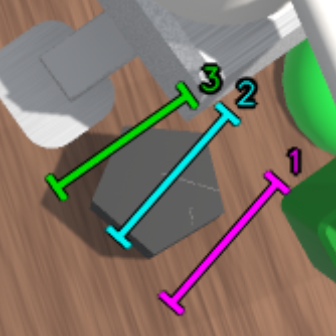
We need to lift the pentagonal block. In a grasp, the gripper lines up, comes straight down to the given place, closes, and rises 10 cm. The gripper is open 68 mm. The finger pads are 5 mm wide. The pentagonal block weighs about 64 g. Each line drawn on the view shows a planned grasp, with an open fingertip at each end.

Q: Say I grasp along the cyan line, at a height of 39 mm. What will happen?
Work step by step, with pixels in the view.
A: Open fingertips: [118, 237] and [227, 114]
Way in: clear.
Between the pads: nothing. They close 3 mm short of it.
Answer: The fingers miss it, and close on air.
